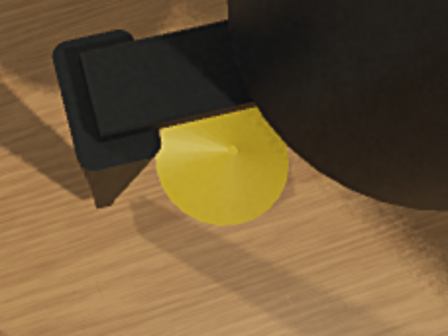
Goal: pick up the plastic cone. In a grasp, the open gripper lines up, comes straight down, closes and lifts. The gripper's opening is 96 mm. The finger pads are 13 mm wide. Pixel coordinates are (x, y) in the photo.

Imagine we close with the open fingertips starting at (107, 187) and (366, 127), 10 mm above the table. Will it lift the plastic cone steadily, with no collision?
No.
